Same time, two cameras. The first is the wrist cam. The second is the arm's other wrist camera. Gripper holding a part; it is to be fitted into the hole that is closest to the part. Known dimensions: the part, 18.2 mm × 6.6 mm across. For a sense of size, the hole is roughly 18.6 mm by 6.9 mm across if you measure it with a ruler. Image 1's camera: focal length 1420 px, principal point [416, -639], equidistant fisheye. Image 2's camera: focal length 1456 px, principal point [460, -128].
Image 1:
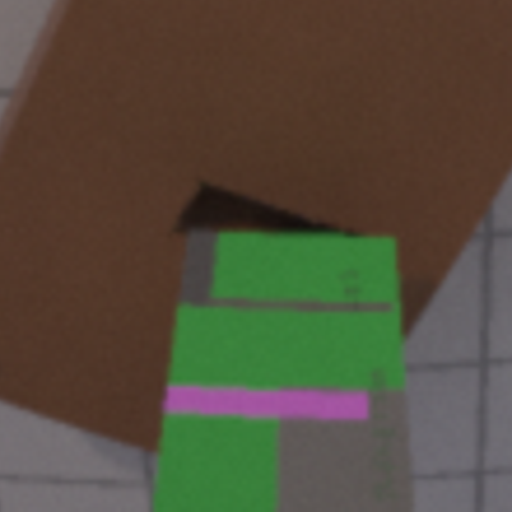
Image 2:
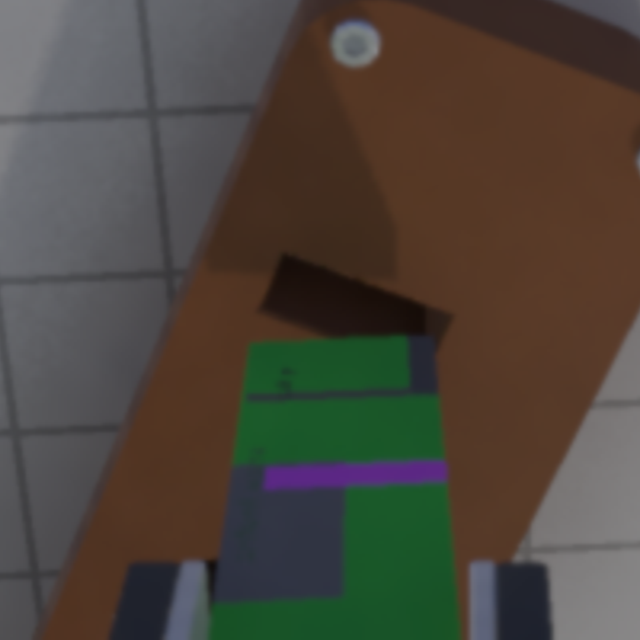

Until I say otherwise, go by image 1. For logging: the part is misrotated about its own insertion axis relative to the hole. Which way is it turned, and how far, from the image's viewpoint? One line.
counterclockwise 23 degrees

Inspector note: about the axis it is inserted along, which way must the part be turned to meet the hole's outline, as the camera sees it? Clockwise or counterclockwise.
clockwise

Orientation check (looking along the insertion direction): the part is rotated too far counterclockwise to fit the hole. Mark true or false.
True

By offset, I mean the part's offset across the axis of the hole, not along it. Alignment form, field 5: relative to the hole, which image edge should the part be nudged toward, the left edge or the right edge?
Left edge

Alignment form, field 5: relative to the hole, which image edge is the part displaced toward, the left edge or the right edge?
Right edge

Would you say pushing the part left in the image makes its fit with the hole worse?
No

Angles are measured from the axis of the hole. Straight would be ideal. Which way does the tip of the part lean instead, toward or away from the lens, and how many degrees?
Toward the lens, 3°

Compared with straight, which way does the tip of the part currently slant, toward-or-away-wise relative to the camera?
Toward the camera

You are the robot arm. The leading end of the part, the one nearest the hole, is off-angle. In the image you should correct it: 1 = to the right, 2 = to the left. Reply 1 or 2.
2

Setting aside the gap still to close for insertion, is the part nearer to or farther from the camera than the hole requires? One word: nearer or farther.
nearer

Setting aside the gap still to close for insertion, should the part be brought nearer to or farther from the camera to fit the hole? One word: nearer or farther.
farther
